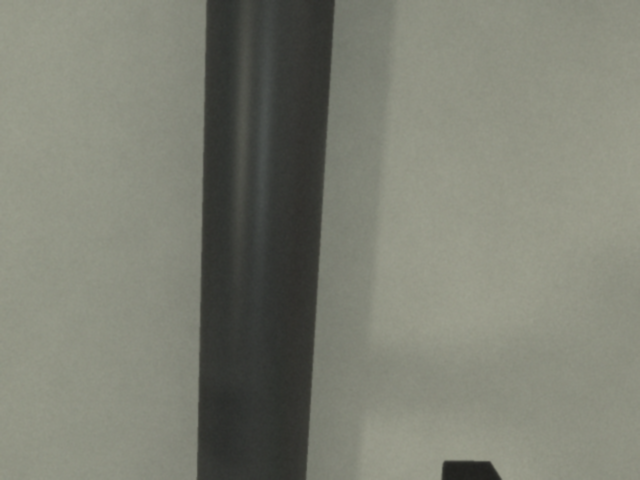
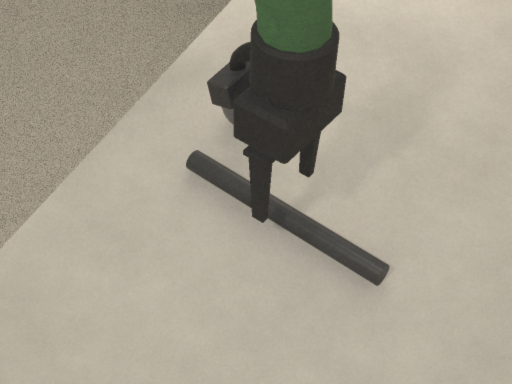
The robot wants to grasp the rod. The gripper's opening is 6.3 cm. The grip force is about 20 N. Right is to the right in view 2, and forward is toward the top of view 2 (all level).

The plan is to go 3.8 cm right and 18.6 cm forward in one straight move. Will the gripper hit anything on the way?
No
